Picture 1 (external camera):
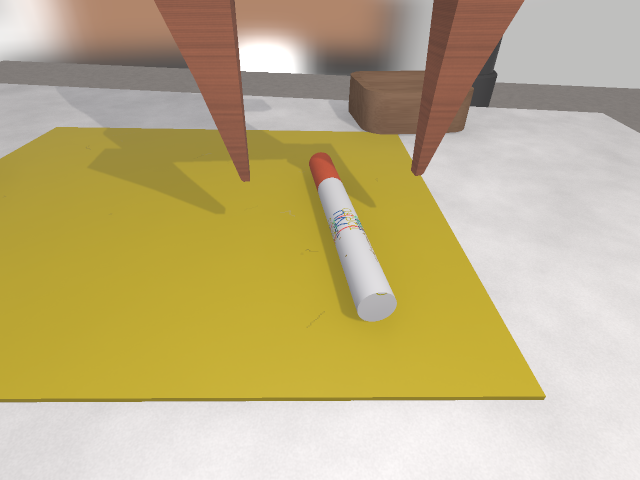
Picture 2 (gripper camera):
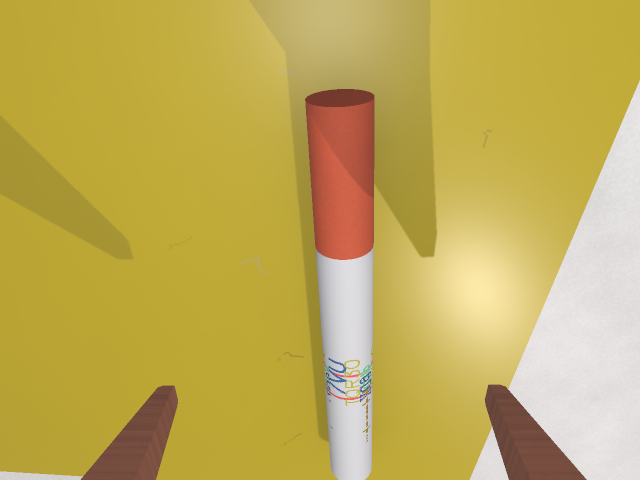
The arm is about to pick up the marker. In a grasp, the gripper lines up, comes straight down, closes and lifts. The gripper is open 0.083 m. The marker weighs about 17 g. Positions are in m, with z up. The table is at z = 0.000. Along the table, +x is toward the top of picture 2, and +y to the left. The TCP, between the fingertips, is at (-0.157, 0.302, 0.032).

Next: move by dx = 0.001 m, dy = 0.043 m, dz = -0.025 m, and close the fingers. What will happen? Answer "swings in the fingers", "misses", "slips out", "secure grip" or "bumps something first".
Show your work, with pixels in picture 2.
Open fingertips: (61, 325) and (326, 324)
Their height above the table: 0.007 m
Way in: a finger hits the marker at (335, 333).
Answer: bumps something first

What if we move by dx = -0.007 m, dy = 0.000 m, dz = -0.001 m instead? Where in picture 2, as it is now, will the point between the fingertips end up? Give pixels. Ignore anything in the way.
(330, 406)

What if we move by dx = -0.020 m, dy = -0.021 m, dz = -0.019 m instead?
(392, 390)

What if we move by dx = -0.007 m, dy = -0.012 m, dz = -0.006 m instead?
(372, 392)

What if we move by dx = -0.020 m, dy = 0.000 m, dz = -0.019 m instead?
(329, 387)

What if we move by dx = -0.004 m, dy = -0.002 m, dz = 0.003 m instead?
(336, 412)
